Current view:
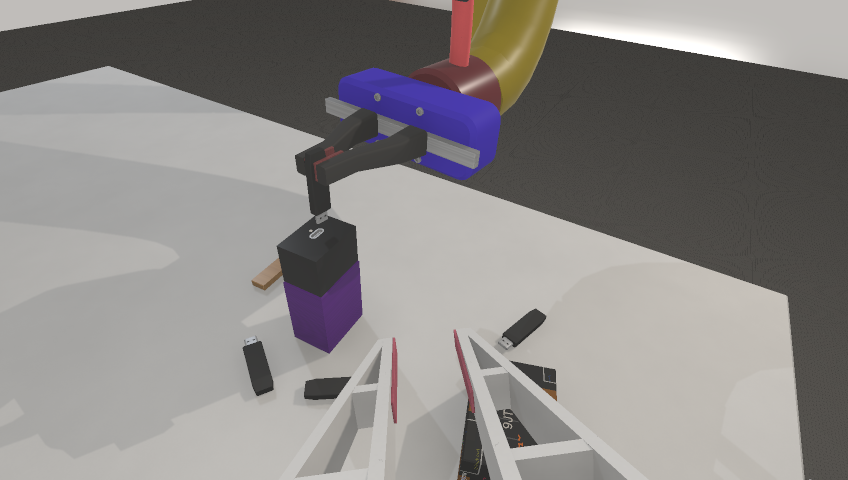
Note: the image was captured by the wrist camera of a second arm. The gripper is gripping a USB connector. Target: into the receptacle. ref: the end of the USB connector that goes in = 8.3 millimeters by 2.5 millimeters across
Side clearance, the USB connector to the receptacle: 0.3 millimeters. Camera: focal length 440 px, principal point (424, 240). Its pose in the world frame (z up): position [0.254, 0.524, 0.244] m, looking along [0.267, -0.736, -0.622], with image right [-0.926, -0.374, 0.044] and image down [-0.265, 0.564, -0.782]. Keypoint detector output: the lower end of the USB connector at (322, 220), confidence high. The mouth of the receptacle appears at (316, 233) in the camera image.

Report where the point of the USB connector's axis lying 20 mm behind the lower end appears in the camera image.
(318, 191)
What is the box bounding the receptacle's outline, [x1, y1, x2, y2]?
[310, 229, 322, 237]
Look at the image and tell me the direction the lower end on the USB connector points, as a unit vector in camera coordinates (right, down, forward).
[-0.05, 0.81, 0.59]
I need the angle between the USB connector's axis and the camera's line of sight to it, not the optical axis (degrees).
57
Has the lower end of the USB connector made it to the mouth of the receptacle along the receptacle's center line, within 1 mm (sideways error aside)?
no
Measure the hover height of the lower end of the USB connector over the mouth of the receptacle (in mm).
7.2
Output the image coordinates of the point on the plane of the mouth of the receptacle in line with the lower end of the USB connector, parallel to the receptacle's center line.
(323, 230)
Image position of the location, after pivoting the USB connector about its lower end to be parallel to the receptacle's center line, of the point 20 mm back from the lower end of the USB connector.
(318, 192)
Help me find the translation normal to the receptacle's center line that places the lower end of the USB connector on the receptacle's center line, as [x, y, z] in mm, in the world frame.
[2.0, 3.9, 0.0]
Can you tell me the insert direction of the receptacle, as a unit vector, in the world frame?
[0.00, 0.00, -1.00]
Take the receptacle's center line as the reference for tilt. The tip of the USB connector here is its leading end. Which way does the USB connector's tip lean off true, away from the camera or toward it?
Toward
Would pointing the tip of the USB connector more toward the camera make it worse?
Yes
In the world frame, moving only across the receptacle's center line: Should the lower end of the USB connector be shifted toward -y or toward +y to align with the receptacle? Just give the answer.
+y
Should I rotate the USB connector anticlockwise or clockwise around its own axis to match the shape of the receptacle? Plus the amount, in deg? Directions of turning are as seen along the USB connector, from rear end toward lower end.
Unclear from this view: probably between 6° anticlockwise and 34° anticlockwise. A closer look or another angle would help.
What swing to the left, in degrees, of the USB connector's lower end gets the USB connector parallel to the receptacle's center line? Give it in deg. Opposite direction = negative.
-1
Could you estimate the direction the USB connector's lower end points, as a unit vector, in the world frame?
[-0.01, 0.04, -1.00]
